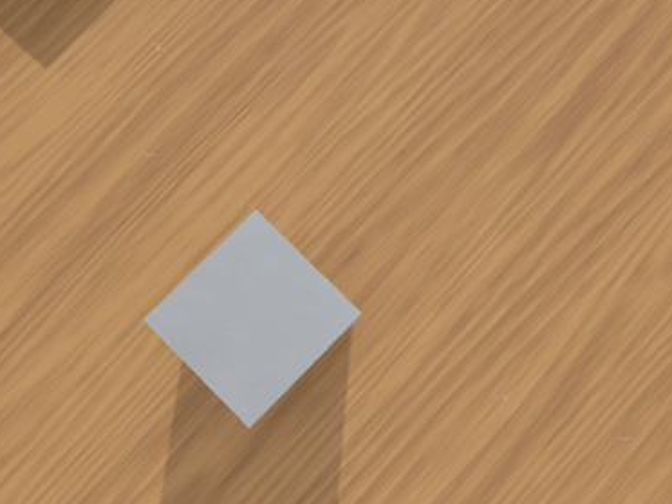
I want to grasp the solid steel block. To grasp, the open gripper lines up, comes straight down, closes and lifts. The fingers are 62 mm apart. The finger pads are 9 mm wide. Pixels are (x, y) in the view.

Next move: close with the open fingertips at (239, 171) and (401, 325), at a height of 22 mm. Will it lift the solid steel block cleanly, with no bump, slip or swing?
No
